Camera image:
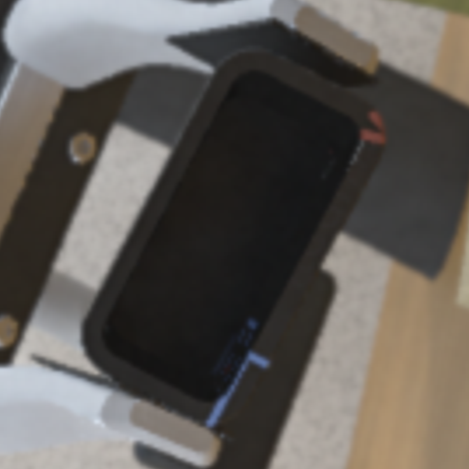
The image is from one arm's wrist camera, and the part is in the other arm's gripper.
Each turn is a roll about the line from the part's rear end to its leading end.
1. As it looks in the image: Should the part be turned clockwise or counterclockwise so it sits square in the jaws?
Counterclockwise
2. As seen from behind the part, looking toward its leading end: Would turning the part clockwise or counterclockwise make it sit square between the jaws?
Clockwise
